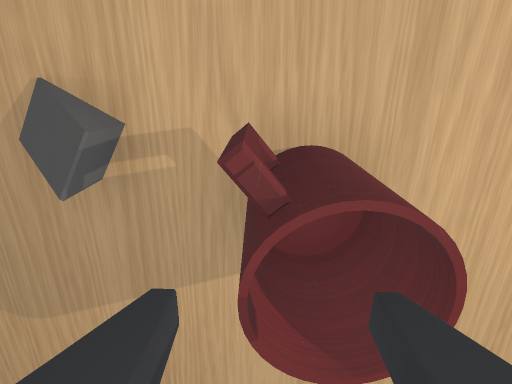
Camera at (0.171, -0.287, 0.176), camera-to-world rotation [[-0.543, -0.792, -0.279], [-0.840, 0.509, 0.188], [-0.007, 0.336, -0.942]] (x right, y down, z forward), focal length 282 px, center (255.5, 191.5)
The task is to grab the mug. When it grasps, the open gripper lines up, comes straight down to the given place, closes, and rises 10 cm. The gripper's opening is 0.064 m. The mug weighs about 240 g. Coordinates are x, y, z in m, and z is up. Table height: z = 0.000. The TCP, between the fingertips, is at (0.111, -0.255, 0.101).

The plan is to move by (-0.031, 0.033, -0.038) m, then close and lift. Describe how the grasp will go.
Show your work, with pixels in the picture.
Open fingertips: (184, 322) and (309, 324)
Their height above the table: 0.063 m
Way in: a finger hits the mug at (336, 383).
Answer: A finger hits the mug on the way in.

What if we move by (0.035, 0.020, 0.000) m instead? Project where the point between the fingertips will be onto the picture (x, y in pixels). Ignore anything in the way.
(159, 258)
